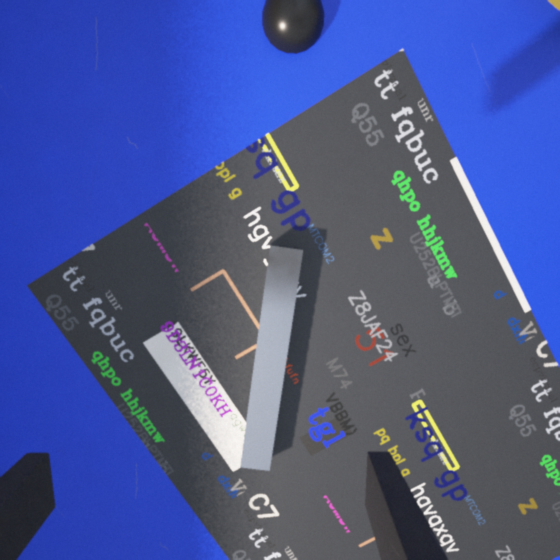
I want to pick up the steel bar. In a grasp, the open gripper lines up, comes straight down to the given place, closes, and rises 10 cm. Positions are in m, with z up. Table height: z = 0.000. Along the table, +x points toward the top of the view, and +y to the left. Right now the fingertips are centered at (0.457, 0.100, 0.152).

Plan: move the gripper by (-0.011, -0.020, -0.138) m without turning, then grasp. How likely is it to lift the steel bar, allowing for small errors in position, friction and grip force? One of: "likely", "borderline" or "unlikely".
borderline

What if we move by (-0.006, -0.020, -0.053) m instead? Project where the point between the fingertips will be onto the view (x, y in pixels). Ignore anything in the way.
(278, 405)

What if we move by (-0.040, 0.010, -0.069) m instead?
(215, 453)

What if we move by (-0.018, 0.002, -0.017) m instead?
(213, 491)

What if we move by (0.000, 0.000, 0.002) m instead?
(208, 485)

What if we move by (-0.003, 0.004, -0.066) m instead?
(226, 385)
